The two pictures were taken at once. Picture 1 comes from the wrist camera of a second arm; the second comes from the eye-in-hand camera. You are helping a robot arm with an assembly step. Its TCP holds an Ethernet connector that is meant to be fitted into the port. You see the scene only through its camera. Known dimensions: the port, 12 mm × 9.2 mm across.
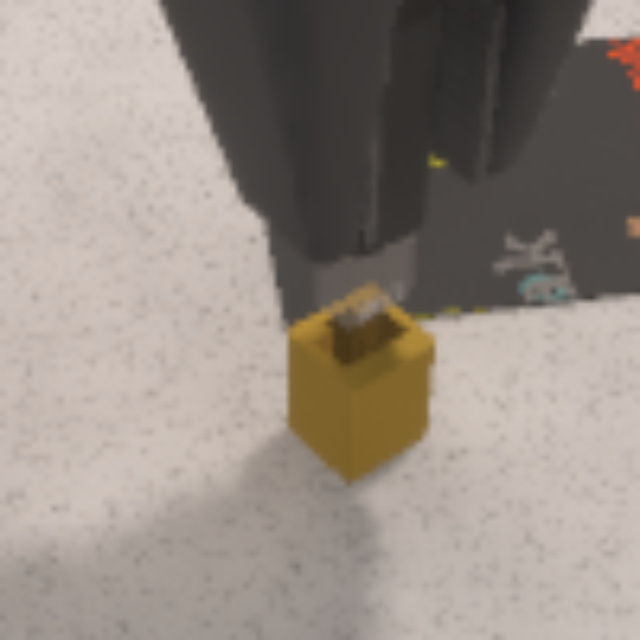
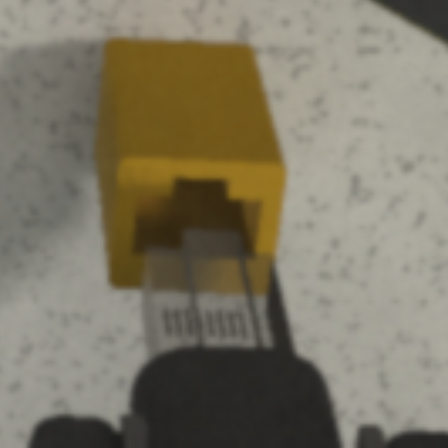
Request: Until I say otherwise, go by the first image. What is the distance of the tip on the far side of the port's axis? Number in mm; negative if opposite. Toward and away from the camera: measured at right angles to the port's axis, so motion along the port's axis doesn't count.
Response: 0.0
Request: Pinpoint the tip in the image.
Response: (363, 301)
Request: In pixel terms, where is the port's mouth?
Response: (362, 336)
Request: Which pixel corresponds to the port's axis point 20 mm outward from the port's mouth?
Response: (366, 232)
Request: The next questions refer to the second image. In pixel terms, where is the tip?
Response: (205, 277)
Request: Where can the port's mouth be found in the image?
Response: (196, 227)
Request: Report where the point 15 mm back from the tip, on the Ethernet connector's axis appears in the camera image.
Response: (227, 397)
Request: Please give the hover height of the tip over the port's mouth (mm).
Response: 7.0 mm
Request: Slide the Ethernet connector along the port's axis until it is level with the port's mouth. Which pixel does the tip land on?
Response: (196, 228)
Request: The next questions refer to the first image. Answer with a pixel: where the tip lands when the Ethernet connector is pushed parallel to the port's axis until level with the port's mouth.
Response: (362, 336)
